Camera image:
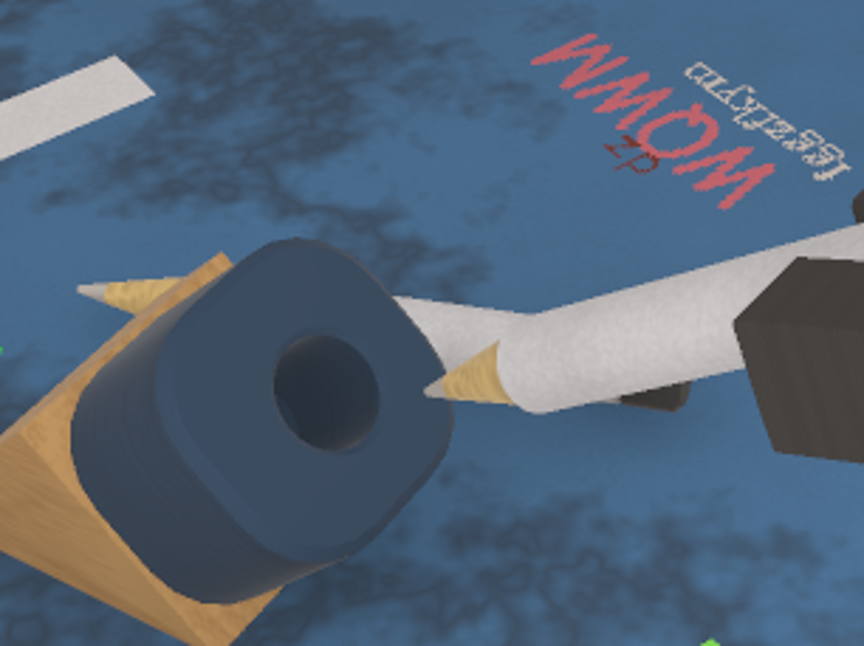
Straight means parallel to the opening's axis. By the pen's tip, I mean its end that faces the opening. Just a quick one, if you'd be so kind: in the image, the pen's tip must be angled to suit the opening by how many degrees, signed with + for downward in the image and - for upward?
+8°
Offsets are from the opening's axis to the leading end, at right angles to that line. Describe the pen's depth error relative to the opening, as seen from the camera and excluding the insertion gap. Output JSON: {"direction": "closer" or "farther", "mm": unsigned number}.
{"direction": "farther", "mm": 0.7}
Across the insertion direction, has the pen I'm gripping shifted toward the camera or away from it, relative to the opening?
It has shifted away from the camera.
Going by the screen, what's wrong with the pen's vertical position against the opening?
It's low
